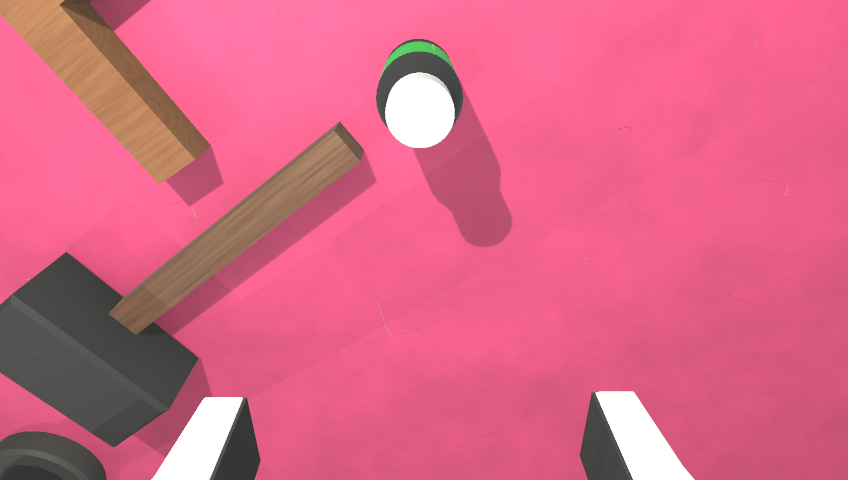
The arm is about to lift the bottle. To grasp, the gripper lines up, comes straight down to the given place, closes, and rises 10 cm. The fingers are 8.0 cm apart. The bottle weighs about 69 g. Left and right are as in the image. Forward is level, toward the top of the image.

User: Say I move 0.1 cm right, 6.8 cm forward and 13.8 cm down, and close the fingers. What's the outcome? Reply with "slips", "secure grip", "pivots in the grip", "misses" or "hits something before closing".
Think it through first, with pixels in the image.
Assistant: Open fingertips: (323, 55) and (513, 53)
Their height above the table: 7.1 cm
Way in: clear.
The fingers overlap it by 2.2 cm from their tips.
They meet a corner or a slope.
That's too steep for friction to hold.
Answer: slips
